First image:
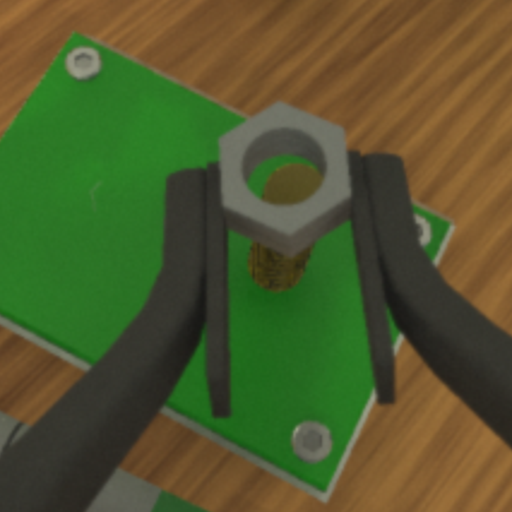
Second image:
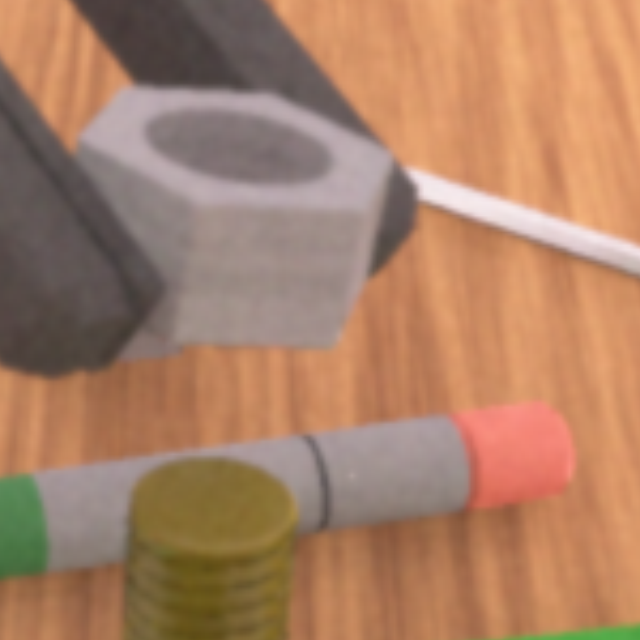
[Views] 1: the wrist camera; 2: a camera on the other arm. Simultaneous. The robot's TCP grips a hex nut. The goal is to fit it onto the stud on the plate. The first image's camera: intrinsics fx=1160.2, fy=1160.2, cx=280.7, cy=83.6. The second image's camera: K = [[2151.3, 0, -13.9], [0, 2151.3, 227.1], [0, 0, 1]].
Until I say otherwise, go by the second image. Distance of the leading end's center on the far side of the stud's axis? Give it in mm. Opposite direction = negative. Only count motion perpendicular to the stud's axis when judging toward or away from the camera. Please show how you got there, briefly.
The second image: leading end at [211, 282], stud at [212, 498]
The first image: leading end at [286, 192], stud at [297, 194]
Let g be the gap along the axis, d the offset away from the second image's camera, and s the offset to the right in the second image
s ≈ -0.7 mm
In the second image it looks 12.2 mm out along the axis: 0.83 g + 0.56 d = 12.2
In the first image it looks -0.2 mm out along the axis: 0.35 g - 0.83 d + 0.43 s = -0.2
Solving: g = 11.5 mm, d = 4.7 mm
=> 4.7
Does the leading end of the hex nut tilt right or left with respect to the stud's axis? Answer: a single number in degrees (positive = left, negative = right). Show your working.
Leading end at [211, 282]
10 mm back along its center line: [243, 120]
If it were straight, that would be at [220, 121]
The difference has a component of 22.9 px right
At about 18.3 px/mm, that's 22.9 / 18.3 = 1.3 mm
Its back end leans asin(1.3 / 10) = 7° that way, so its leading end points left
=> 7
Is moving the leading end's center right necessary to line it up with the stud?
Yes
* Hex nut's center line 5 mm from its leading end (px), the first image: [285, 177]
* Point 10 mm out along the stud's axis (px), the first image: [305, 169]
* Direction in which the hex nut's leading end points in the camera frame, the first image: [0.04, 0.47, 0.88]
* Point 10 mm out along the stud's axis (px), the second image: [221, 347]
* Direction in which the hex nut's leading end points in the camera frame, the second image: [-0.13, 0.90, 0.42]
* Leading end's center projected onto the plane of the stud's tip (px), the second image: [202, 453]
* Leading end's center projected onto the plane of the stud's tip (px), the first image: [278, 219]
